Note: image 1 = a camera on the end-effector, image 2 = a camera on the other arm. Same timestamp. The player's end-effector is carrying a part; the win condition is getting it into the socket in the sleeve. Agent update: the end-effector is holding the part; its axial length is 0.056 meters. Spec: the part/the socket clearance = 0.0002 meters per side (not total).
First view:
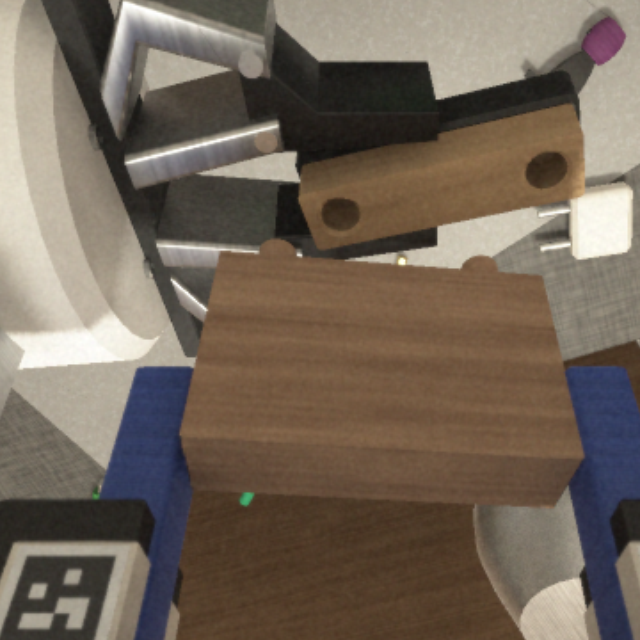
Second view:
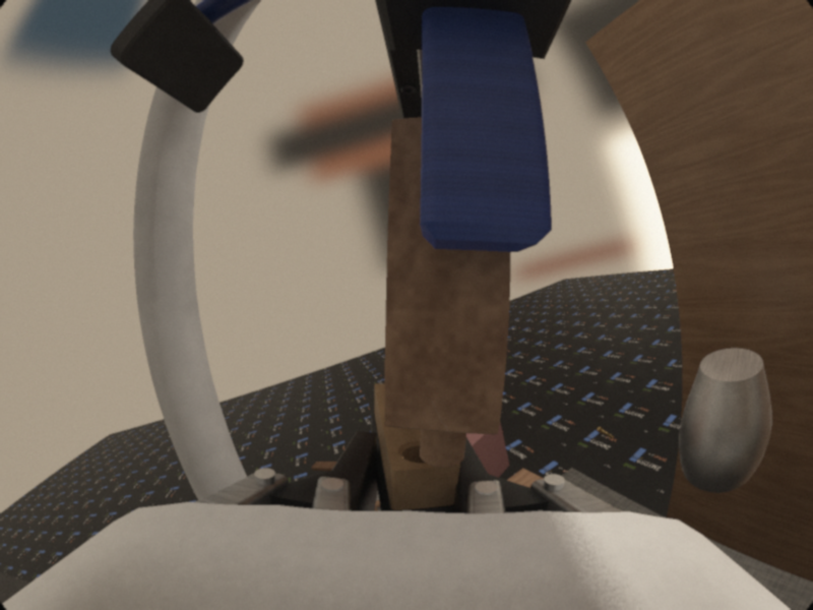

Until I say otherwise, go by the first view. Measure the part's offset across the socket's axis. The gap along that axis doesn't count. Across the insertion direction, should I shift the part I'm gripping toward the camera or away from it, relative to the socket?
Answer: I should shift it toward the camera.
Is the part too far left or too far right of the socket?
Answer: left
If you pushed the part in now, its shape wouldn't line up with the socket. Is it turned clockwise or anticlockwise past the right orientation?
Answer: It's turned clockwise past it.
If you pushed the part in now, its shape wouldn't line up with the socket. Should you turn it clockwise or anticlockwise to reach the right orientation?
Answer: Turn it anticlockwise.
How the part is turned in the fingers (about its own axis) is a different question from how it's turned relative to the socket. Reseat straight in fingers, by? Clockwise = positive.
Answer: -6°
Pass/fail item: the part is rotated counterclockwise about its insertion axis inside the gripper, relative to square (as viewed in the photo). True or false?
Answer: False
